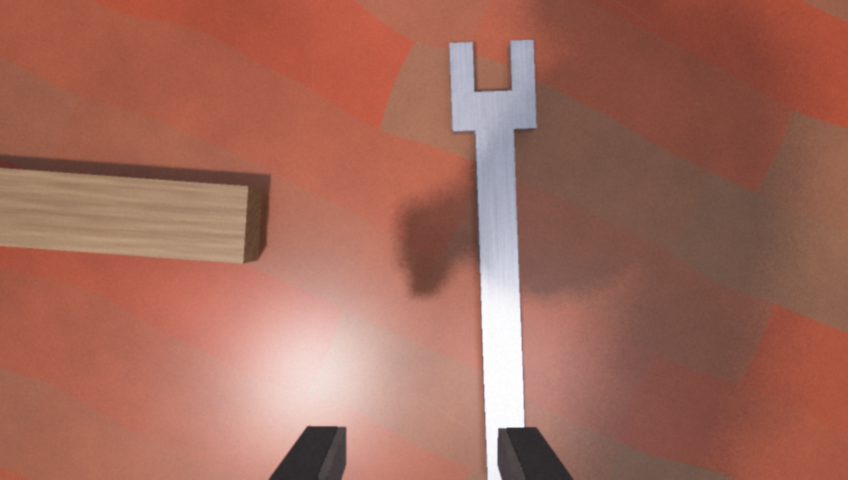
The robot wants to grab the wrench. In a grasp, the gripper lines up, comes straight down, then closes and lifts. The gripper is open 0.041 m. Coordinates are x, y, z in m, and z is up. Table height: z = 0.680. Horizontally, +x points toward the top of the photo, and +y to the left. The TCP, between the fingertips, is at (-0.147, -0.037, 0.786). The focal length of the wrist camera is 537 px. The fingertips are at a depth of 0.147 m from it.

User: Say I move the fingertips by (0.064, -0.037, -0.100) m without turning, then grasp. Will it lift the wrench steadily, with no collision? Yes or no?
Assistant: Yes

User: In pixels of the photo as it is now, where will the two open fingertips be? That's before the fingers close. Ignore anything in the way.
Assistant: (457, 217) and (547, 217)
